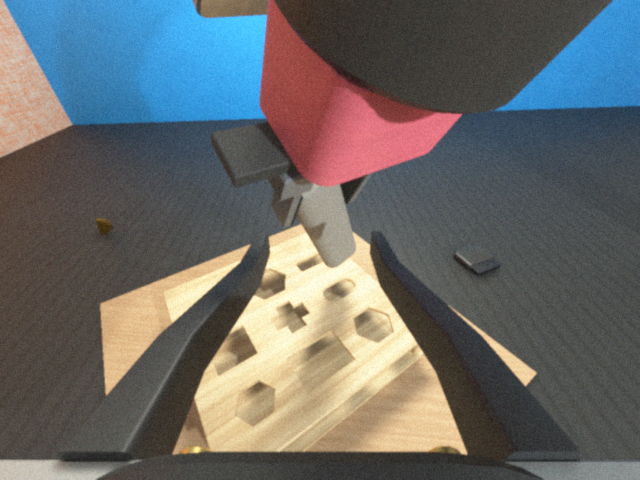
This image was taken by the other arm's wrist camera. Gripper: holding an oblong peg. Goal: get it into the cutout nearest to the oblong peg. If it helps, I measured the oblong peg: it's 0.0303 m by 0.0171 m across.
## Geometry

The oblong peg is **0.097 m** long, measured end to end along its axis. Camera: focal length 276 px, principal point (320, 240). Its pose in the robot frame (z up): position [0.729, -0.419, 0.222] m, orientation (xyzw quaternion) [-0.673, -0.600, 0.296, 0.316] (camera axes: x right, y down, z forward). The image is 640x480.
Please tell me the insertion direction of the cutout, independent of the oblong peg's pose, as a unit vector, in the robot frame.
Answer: [0.00, 0.00, -1.00]
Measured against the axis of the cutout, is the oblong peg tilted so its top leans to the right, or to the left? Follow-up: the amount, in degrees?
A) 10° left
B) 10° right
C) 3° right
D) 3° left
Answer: A
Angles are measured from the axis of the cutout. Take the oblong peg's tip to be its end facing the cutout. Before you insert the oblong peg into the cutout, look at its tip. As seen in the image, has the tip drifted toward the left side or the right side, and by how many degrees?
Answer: The right side, 10 degrees
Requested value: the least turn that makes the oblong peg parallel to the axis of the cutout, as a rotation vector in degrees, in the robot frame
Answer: [-15, -23, 0]
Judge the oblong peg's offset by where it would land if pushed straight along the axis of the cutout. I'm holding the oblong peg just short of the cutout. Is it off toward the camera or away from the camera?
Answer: It's off away from the camera.
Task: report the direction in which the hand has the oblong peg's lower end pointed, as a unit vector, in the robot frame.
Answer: [-0.39, 0.25, -0.89]
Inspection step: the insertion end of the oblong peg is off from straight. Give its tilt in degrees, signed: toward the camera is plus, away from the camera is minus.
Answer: -26°
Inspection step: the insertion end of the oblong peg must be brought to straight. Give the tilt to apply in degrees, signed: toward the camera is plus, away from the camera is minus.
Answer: 26°
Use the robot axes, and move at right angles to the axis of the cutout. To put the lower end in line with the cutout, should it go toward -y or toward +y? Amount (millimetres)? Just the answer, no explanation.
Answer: 0.9 mm -y
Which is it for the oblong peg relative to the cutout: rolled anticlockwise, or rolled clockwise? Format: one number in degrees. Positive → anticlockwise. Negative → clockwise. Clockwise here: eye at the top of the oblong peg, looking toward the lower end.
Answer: 0
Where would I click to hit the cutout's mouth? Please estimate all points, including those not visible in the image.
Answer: (339, 289)
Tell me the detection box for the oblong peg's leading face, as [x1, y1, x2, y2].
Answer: [324, 240, 354, 266]
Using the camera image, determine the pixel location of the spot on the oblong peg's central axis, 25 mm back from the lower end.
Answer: (334, 240)
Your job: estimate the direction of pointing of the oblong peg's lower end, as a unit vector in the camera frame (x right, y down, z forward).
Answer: [0.22, 0.43, 0.87]
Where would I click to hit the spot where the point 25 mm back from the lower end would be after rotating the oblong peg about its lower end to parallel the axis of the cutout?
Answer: (340, 229)
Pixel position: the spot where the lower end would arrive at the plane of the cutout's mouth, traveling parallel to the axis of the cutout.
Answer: (338, 282)
